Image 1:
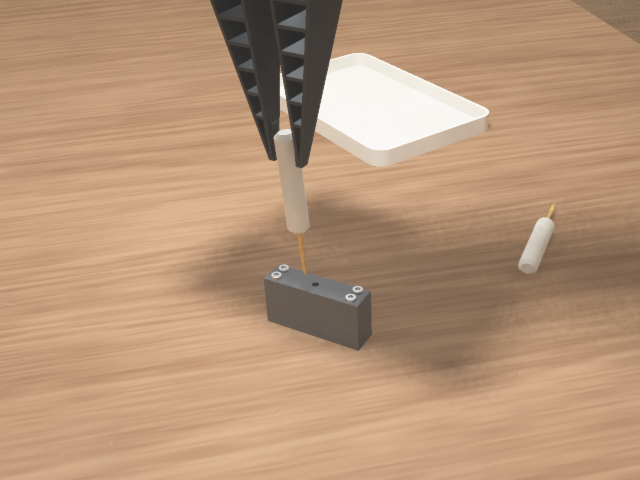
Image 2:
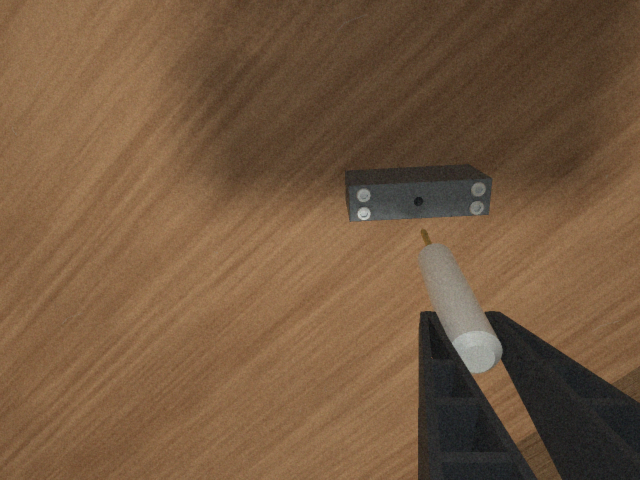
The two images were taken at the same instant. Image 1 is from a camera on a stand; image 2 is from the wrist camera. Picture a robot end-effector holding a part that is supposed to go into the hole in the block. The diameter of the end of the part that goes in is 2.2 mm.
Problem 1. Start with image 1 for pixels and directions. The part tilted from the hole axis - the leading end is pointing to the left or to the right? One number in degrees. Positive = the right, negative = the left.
4

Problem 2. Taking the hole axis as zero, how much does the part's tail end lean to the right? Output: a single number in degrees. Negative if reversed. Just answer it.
-4

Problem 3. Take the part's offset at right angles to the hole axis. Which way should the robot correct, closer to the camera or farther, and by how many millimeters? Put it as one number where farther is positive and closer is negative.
+6 mm

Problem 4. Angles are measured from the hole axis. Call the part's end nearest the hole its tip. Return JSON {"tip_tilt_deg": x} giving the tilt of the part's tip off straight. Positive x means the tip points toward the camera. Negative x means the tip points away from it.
{"tip_tilt_deg": 3}

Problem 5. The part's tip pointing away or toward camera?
toward
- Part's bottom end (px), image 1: (305, 275)
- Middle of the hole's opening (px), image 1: (315, 284)
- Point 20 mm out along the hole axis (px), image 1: (313, 250)
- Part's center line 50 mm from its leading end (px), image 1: (292, 183)
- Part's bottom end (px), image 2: (422, 228)
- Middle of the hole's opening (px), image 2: (418, 201)
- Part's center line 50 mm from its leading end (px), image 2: (450, 296)
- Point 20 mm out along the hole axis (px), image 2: (431, 218)
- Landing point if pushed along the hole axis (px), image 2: (416, 220)
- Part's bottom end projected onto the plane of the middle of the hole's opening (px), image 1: (306, 291)
